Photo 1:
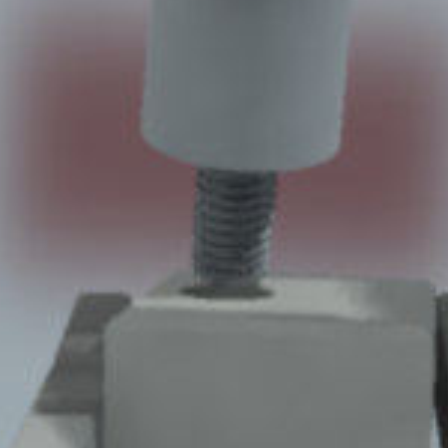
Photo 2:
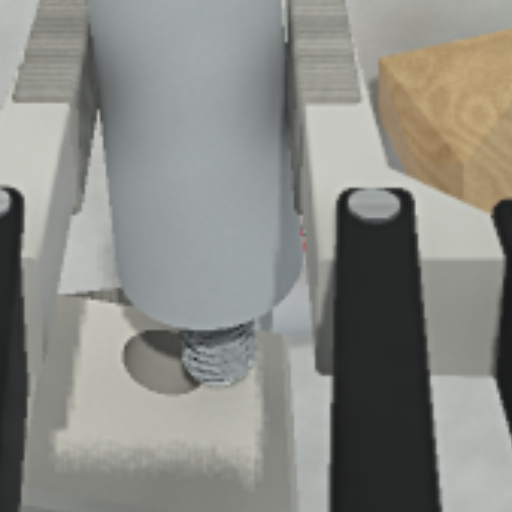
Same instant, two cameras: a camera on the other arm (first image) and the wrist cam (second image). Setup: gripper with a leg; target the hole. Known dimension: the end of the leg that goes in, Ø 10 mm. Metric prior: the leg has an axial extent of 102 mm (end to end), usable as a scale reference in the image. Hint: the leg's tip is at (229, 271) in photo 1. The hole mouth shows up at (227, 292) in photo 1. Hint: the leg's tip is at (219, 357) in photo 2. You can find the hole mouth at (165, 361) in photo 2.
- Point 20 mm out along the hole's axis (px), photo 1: (231, 124)
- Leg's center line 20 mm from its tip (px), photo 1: (242, 119)
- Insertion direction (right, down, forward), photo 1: [-0.03, 1.00, 0.03]
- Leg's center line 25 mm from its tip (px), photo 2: (205, 214)
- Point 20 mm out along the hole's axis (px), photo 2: (197, 240)
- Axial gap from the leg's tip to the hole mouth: 1.5 mm
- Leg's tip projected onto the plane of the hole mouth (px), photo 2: (217, 366)
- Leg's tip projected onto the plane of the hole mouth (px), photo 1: (229, 282)
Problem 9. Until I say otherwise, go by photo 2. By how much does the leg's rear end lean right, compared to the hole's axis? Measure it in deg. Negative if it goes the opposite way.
-15
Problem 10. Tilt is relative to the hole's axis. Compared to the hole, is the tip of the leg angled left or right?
Right.
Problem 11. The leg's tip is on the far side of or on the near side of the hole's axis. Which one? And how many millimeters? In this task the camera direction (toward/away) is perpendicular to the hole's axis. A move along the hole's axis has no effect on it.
Far side, 2.1 mm
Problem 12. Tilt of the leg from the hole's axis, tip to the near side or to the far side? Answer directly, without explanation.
Far side
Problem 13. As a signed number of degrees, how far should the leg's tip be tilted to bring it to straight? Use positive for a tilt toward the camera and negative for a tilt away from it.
+9°
